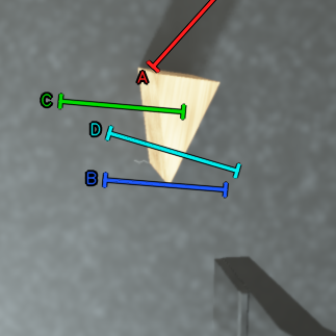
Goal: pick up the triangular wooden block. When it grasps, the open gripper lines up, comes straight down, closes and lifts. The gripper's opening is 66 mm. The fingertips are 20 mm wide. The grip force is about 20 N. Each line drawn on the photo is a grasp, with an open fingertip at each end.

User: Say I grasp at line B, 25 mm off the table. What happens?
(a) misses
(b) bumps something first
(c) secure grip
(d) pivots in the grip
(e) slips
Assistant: c
